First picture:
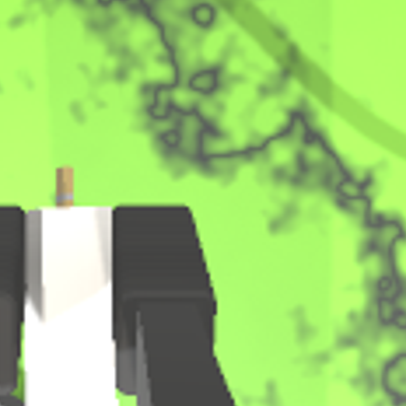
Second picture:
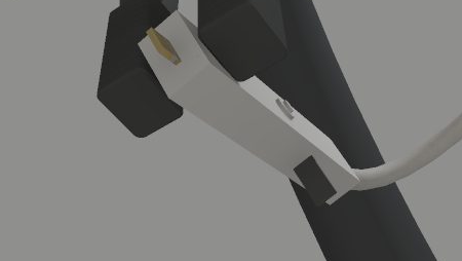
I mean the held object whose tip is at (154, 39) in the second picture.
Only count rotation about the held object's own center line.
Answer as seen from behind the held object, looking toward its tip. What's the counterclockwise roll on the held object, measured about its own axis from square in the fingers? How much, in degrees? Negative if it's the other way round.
-13
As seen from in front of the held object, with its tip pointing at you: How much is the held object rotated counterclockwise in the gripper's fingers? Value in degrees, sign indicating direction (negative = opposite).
13
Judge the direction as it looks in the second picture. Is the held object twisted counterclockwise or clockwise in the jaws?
Counterclockwise
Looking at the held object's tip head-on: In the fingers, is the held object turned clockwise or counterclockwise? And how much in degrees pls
13 degrees counterclockwise
